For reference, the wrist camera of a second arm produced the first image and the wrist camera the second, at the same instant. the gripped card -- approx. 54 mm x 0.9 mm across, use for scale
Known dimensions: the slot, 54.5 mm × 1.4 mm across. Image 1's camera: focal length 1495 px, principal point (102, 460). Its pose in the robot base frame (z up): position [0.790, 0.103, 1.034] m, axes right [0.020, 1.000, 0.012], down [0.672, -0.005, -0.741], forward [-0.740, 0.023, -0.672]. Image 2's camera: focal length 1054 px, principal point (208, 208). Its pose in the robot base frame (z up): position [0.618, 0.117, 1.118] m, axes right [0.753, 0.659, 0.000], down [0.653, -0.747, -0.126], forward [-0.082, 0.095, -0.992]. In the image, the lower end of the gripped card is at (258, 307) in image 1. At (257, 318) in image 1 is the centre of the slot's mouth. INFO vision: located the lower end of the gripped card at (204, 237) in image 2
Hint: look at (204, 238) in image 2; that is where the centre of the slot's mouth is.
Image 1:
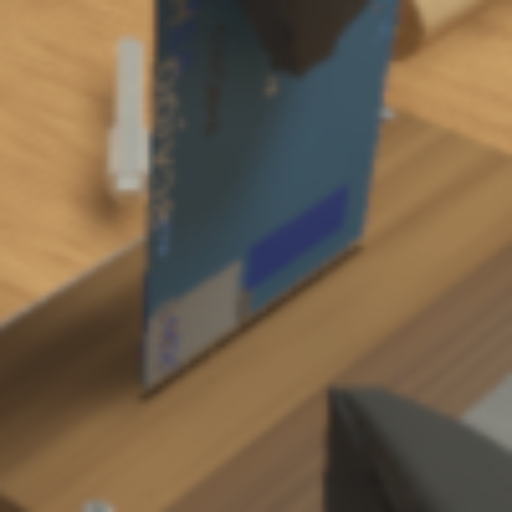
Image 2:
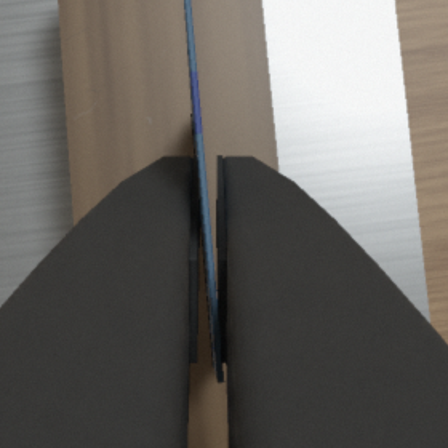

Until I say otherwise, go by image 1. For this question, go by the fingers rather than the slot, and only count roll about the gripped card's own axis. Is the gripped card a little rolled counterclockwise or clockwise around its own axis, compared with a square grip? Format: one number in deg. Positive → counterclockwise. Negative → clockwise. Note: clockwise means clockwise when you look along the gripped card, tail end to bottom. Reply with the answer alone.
5

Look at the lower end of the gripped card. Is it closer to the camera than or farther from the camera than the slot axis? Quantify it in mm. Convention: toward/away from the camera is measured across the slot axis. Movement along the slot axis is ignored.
0.0 mm

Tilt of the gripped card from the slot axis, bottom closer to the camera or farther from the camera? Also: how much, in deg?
0°

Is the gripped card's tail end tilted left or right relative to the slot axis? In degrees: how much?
0°

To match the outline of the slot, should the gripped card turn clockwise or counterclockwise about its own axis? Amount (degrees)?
0°
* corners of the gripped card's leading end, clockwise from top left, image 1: (146, 382), (353, 239), (358, 241), (151, 385)
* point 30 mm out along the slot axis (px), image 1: (274, 148)
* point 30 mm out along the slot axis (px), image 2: (204, 222)
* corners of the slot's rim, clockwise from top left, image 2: (190, 117), (197, 116), (219, 363), (212, 363)
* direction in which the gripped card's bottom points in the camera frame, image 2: [0.00, 0.13, 0.99]
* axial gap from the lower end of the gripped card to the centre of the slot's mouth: 2.2 mm
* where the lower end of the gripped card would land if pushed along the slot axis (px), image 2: (204, 238)
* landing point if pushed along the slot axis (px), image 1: (257, 319)

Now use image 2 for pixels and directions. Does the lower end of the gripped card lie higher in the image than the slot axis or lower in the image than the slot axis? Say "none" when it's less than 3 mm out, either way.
none
